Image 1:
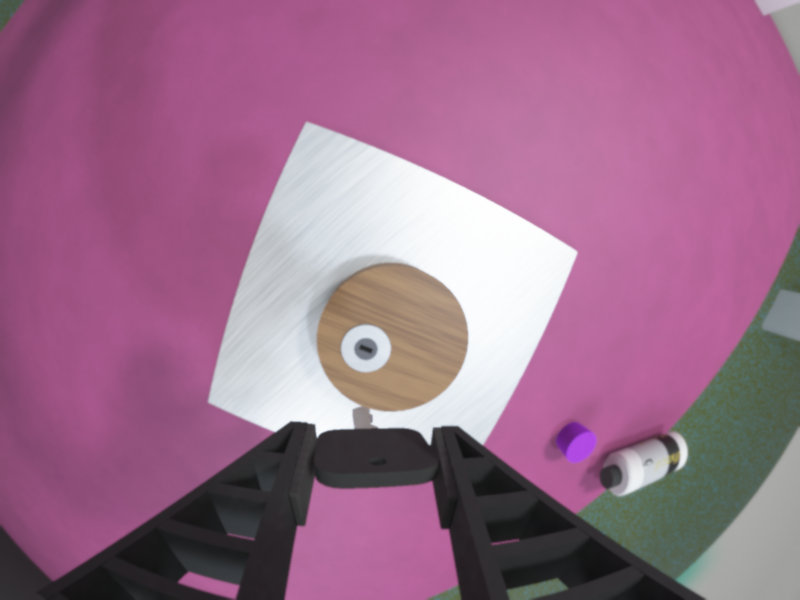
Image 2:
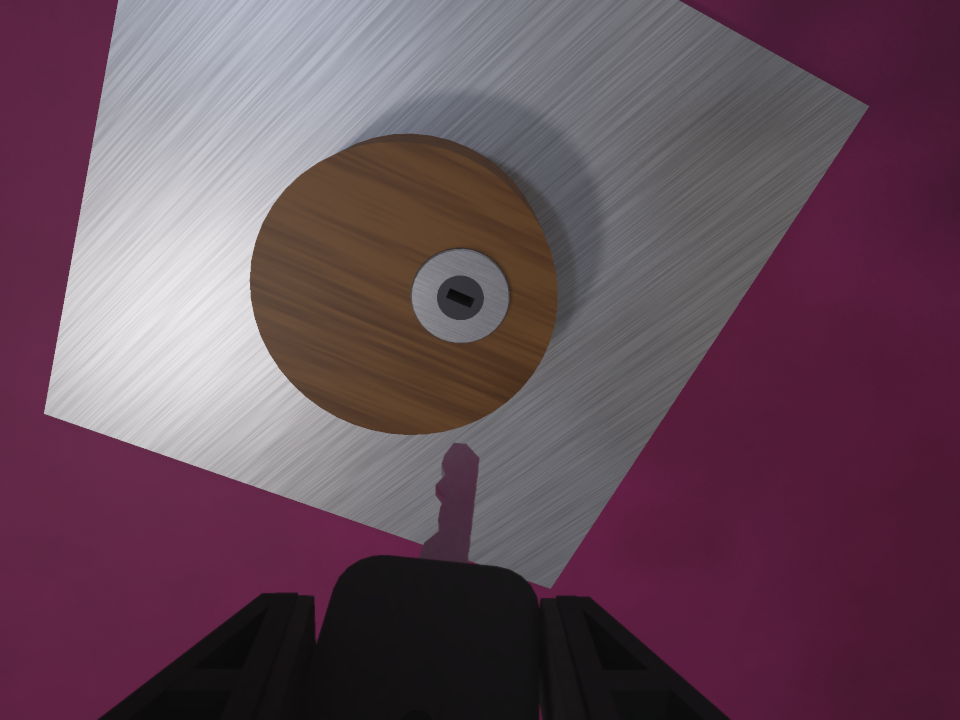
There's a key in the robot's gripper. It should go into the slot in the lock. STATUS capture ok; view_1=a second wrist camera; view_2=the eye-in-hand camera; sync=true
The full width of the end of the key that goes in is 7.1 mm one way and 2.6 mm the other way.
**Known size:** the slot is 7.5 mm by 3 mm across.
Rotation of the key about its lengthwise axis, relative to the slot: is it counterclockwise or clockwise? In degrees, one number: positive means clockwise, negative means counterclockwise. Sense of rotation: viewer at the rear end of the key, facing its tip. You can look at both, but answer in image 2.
-20.9
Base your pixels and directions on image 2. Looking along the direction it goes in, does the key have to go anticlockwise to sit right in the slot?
No
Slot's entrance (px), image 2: [460, 298]
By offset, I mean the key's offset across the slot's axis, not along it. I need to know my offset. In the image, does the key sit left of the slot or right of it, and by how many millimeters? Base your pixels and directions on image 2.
Right of it, 2 mm
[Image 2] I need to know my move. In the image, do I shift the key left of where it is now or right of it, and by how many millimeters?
Left of it, 2 mm
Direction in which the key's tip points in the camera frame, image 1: [-0.18, 0.03, 0.98]
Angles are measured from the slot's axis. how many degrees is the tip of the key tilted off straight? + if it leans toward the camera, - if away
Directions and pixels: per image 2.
+12.1°
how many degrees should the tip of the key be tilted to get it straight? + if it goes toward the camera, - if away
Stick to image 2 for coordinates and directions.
-12.1°
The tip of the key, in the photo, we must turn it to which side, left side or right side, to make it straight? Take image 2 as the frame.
left
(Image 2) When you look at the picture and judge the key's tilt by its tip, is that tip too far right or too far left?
The tip is too far right.
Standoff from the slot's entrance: 73 mm
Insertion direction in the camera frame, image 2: [0.00, -0.41, 0.91]
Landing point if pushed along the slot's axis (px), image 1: [362, 345]
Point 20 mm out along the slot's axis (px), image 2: [458, 324]
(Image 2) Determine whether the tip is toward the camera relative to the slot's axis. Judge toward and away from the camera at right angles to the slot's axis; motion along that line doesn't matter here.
No
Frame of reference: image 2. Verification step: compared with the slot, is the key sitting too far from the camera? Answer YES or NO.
YES
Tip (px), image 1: [361, 410]
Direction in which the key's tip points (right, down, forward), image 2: [0.08, -0.59, 0.80]
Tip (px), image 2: [459, 448]
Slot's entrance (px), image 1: [365, 349]
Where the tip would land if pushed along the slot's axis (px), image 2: [466, 305]
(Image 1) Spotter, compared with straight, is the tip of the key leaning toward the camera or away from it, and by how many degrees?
Away from the camera, 12.0°
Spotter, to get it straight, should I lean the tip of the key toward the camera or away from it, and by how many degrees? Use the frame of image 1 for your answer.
Toward the camera, 12.0°
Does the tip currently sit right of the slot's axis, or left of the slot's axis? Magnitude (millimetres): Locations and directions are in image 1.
Left, 2 mm
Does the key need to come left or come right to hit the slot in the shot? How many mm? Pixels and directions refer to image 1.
Right, 2 mm
